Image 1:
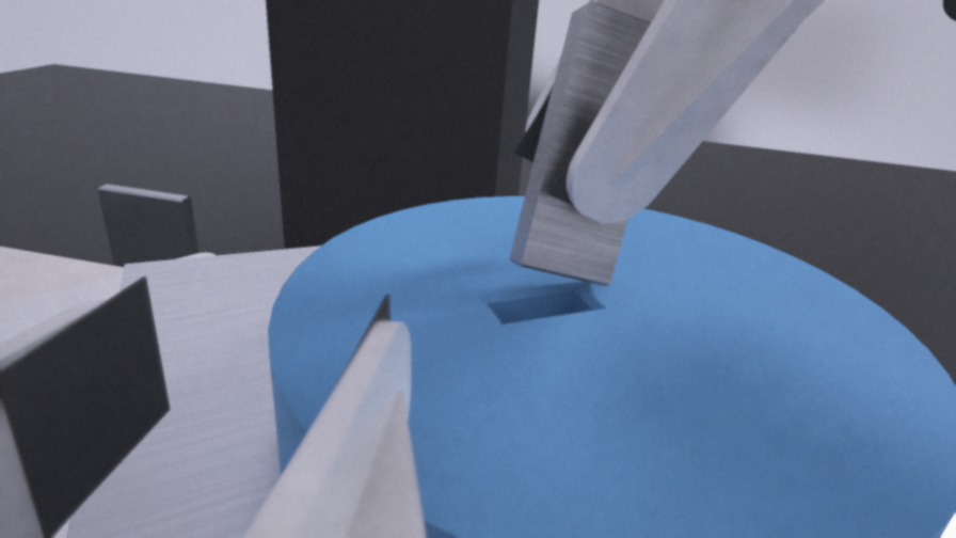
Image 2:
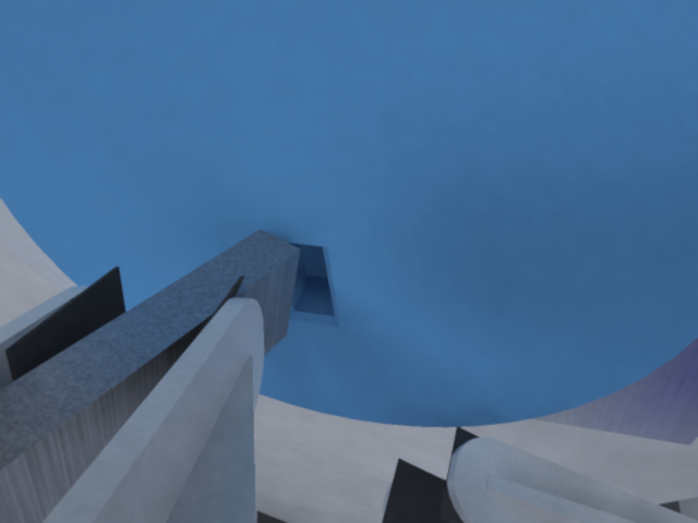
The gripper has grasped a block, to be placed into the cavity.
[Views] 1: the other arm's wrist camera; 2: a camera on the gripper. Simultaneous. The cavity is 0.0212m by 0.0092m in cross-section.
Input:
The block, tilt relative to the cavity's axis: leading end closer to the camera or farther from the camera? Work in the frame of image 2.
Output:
farther
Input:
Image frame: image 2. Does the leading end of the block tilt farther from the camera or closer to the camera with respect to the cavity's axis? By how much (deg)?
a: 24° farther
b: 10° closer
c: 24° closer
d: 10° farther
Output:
d
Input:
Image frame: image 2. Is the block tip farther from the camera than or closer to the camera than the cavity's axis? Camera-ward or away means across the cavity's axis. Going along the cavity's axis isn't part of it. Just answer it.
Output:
closer
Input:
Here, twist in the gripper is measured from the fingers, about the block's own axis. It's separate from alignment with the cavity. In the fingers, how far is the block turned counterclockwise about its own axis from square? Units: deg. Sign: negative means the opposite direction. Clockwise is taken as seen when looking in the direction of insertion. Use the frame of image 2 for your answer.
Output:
-11
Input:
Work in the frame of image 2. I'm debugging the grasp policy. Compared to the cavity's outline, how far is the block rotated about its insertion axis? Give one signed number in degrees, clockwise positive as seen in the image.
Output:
10°
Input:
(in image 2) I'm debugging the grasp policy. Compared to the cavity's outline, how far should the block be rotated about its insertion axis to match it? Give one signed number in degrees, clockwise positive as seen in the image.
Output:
-10°
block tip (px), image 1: [558, 274]
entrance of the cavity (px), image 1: [541, 301]
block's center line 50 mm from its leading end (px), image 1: [620, 40]
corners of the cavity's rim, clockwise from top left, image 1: [486, 297], [574, 285], [596, 305], [504, 319]
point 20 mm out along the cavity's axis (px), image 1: [553, 212]
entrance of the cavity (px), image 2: [304, 286]
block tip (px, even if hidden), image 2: [276, 283]
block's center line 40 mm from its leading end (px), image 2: [84, 432]
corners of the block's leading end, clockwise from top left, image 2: [265, 232], [298, 249], [286, 329], [256, 312]
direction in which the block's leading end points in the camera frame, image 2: [0.48, -0.43, 0.76]
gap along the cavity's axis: 4.0 mm
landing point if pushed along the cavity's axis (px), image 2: [283, 266]
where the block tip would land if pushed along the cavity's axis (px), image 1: [555, 290]
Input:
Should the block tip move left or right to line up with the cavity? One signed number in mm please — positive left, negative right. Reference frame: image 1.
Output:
2.7
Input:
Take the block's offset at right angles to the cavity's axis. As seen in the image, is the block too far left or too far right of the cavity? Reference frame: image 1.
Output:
Too far right
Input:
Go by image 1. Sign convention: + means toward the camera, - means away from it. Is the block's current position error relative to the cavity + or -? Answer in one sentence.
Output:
The error is -.
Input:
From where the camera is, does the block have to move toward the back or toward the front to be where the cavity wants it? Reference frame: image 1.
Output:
front
